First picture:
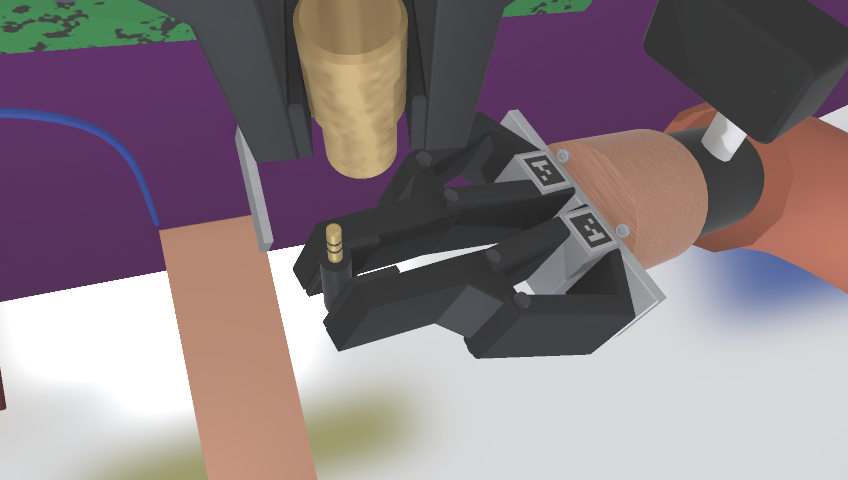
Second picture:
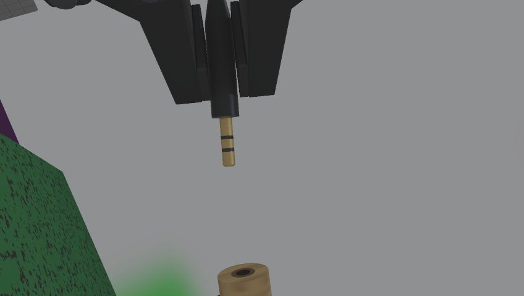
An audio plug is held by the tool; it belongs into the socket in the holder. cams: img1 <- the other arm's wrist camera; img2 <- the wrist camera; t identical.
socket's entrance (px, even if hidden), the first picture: [361, 147]
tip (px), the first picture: [333, 228]
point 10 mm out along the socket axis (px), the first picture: [363, 173]
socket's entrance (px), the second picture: [243, 272]
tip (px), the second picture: [229, 166]
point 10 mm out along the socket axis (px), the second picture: [238, 236]
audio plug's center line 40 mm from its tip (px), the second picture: [218, 25]
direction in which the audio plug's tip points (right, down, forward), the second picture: [0.08, 1.00, -0.01]
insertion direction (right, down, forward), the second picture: [0.12, 0.99, 0.07]
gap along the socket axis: 27.6 mm
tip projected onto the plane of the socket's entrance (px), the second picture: [241, 261]
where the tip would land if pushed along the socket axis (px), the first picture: [321, 166]
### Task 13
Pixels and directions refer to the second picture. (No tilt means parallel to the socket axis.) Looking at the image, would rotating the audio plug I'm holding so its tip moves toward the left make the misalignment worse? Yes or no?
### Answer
Yes
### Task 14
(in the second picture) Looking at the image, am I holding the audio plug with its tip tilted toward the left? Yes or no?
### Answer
Yes
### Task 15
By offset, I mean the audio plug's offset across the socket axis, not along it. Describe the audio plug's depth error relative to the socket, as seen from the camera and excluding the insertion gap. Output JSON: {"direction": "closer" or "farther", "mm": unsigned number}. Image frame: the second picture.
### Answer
{"direction": "farther", "mm": 8.6}
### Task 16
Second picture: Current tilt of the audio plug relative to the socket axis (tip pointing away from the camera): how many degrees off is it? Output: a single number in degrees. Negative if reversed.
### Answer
-5
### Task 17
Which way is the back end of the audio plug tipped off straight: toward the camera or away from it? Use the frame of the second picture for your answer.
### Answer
The back end is tipped away from the camera.
